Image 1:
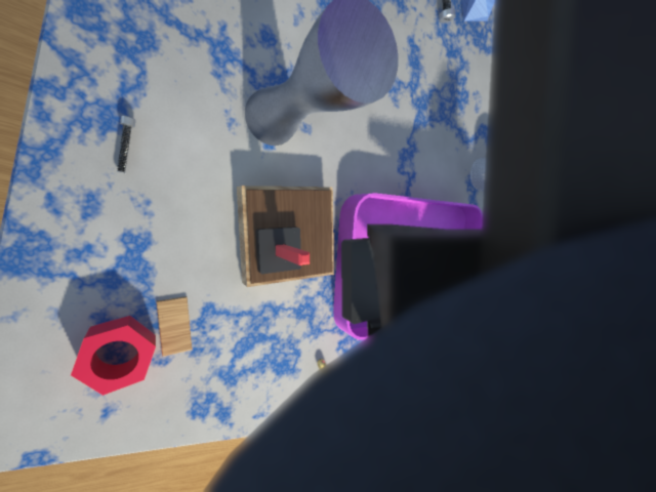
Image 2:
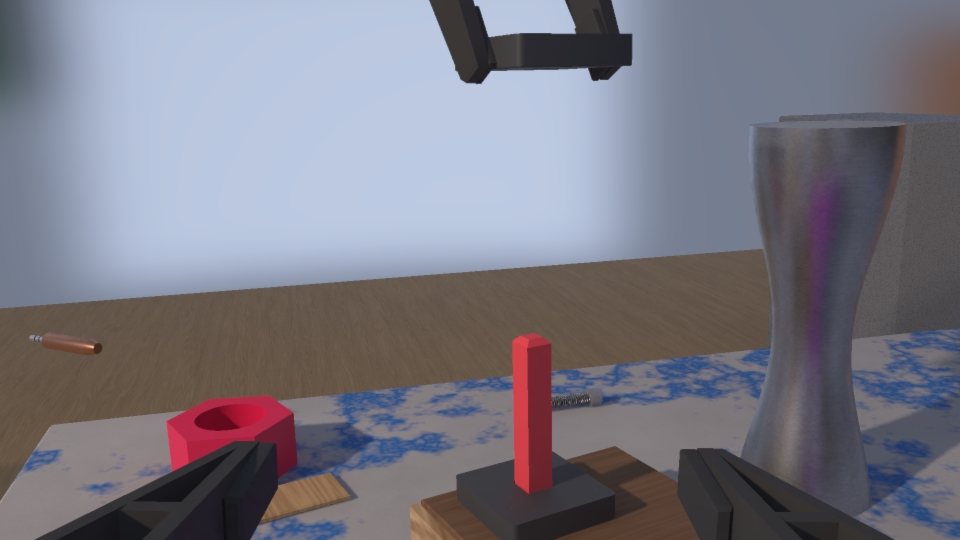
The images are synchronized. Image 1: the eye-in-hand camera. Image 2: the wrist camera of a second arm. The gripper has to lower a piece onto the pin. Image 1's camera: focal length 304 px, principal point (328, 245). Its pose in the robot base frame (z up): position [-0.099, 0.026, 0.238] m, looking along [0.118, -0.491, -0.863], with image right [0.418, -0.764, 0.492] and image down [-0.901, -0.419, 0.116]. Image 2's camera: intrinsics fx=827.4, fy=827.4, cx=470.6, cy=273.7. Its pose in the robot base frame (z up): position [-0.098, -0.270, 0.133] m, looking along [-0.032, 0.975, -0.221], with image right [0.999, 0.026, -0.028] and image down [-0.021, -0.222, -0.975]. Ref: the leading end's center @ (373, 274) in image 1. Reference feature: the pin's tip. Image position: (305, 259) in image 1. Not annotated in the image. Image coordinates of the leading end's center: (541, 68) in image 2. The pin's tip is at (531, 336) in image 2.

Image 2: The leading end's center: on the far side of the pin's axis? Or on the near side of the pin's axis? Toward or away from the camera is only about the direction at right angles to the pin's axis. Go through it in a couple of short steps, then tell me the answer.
Image 2: leading end at (541, 68), pin at (531, 336)
Image 1: leading end at (373, 274), pin at (305, 259)
Let g be the gap along the axis, d the offset away from image 2's camera, and s the offset to the right in image 2
s ≈ 3.1 mm
In image 2 it looks 66.2 mm out along the axis: 0.96 g + 0.29 d = 66.2
In image 1 it looks 29.6 mm out along the axis: 0.45 g - 0.88 d + 0.14 s = 29.6
Solving: g = 68.4 mm, d = 1.8 mm
Final answer: Far side

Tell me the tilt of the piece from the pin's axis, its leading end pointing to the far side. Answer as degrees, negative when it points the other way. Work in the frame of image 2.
0
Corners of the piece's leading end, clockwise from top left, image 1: (340, 239), (402, 234), (401, 304), (341, 318)
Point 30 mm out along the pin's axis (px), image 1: (329, 267)
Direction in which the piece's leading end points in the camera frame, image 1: [-0.49, -0.12, 0.86]
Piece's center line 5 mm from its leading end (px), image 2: (540, 47)
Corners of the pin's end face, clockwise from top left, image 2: (520, 335), (534, 333), (542, 337), (529, 339)
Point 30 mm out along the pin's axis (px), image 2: (530, 224)
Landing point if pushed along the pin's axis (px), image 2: (543, 333)
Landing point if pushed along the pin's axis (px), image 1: (304, 253)
